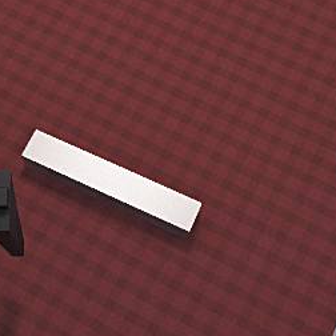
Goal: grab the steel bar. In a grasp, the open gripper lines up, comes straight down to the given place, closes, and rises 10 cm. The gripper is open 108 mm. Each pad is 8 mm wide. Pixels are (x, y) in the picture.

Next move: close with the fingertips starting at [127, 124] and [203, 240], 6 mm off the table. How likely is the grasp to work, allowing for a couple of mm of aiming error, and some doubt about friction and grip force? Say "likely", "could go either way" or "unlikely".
unlikely
